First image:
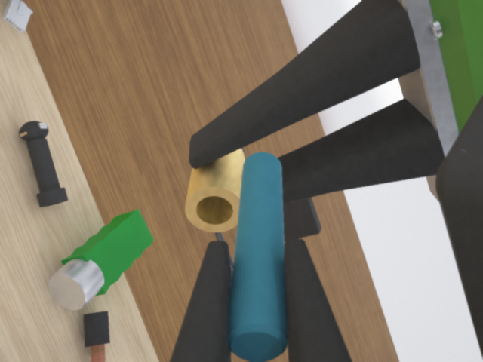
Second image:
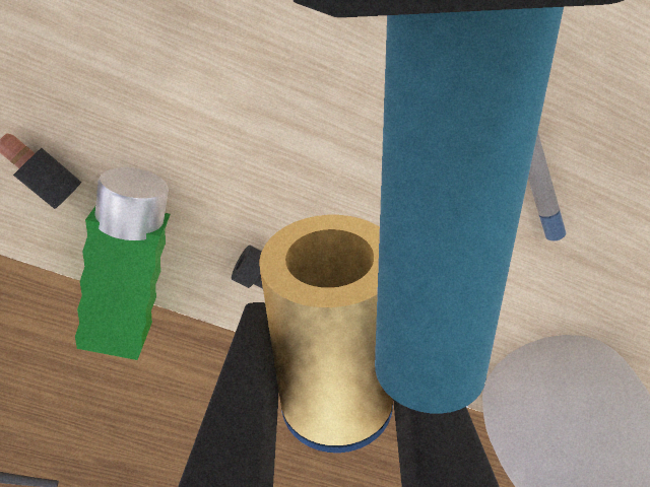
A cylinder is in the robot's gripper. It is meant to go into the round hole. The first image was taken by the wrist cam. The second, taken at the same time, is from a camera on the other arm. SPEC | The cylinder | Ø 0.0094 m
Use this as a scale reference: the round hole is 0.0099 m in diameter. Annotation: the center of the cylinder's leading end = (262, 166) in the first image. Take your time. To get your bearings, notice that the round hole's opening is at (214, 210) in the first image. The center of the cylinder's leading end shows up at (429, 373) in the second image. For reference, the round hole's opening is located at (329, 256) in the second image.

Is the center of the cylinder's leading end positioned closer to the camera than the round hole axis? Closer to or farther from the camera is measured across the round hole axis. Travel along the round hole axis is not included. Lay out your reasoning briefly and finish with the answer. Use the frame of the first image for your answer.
The first image: tip at (262, 166), round hole at (214, 210)
The second image: tip at (429, 373), round hole at (329, 256)
Let g be the gap along the axis, d the offset away from the first image's camera, and s the offset to the right in the first image
s ≈ 11.8 mm
In the first image it looks -11.6 mm out along the axis: 0.64 g + 0.76 d - 0.06 s = -11.6
In the second image it looks 8.1 mm across the axis (right is positive): -0.88 d - 0.48 s = 8.1
Solving: g = 1.6 mm, d = -15.6 mm
Final answer: yes
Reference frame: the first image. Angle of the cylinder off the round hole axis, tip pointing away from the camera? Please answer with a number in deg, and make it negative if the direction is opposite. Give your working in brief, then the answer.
Tip at (262, 166)
30 mm back along its center line: (259, 256)
If it were straight, that would be at (266, 256)
The difference has a component of 0.6 px farther from the camera
At about 3.8 px/mm, that's 0.6 / 3.8 = 0.2 mm
Its back end leans asin(0.2 / 30) = 0° that way
Final answer: 0
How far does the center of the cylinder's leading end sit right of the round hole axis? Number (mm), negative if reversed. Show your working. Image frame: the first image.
Tip at (262, 166), round hole at (214, 210)
Gap along the axis ≈ 1.6 mm
Pushed straight in, it lands at (262, 163)
Its miss has a component of 46.0 px right
Scale that way ≈ 3.9 px/mm
Offset = 46.0 / 3.9 = 11.8 mm
Final answer: 11.8
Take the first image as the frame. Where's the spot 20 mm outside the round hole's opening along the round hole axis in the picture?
(209, 266)
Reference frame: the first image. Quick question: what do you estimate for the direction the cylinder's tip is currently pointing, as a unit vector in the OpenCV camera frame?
[0.05, -0.58, 0.81]
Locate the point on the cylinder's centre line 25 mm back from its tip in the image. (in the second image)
(461, 101)
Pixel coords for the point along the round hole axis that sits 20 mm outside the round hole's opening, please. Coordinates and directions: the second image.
(321, 89)
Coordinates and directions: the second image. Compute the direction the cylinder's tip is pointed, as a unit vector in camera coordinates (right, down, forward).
[0.02, 0.80, 0.60]
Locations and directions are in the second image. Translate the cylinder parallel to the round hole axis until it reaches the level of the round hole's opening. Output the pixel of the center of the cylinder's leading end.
(427, 384)
